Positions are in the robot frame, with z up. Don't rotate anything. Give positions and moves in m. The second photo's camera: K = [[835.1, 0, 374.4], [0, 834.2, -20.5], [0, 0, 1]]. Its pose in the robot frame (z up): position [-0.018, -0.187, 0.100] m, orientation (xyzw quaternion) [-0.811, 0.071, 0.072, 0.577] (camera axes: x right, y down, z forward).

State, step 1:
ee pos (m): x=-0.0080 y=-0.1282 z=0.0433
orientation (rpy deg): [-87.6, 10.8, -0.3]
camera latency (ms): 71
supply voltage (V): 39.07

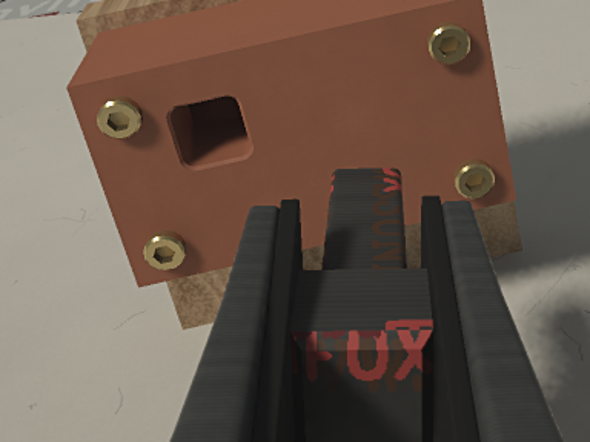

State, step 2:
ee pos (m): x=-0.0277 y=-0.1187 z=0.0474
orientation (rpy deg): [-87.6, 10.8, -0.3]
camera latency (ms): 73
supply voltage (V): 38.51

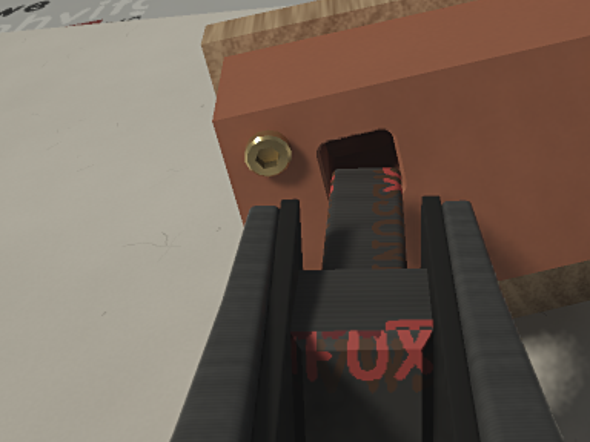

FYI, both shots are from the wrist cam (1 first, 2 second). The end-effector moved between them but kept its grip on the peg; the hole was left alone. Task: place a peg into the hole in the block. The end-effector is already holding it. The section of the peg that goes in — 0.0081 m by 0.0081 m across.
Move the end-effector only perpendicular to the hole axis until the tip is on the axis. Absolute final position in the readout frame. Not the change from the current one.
x=-0.0277 y=-0.1187 z=0.0482
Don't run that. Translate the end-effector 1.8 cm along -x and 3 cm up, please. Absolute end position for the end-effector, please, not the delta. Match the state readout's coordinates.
x=-0.0457 y=-0.1187 z=0.0774
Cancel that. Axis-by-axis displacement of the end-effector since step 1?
x=-0.0197 y=0.0095 z=0.0041
